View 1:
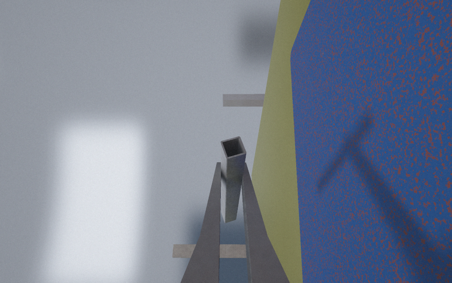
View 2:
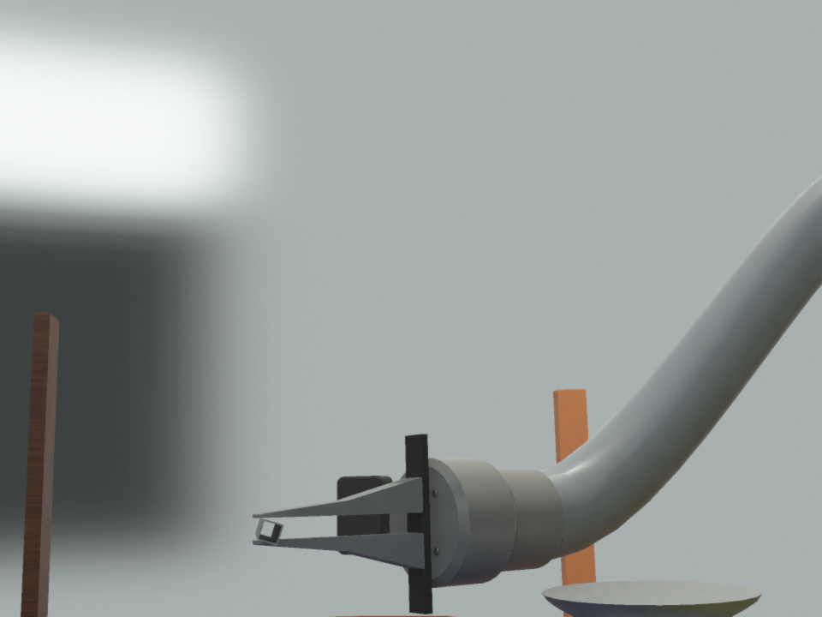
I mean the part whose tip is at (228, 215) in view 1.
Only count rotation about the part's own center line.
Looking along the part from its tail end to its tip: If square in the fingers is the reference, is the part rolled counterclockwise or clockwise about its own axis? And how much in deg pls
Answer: Counterclockwise, 18°

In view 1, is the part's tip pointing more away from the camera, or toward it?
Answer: Away

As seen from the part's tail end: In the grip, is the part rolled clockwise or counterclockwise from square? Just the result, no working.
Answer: Counterclockwise
